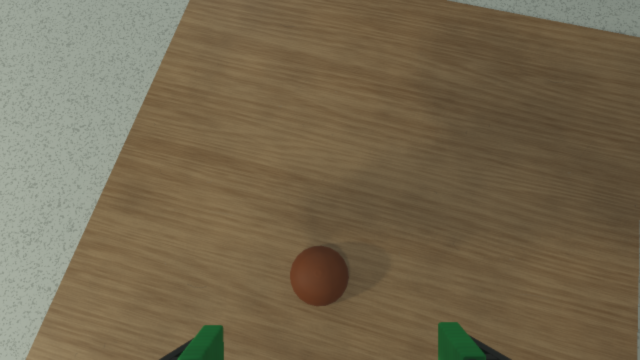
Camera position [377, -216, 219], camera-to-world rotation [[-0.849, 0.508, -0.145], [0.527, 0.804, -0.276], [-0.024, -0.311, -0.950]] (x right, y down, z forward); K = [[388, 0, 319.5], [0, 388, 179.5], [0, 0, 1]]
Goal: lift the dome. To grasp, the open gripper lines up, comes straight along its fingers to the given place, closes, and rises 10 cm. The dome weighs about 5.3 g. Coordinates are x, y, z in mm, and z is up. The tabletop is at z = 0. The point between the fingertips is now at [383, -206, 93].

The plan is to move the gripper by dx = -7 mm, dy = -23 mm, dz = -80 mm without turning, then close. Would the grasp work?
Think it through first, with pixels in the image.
Open fingertips: [256, 283] and [380, 281]
Their height above the table: 13 mm
Way in: clear.
The fingers overlap it by 2 mm from their tips.
They meet a corner or a slope.
That's too steep for friction to hold.
Answer: No.
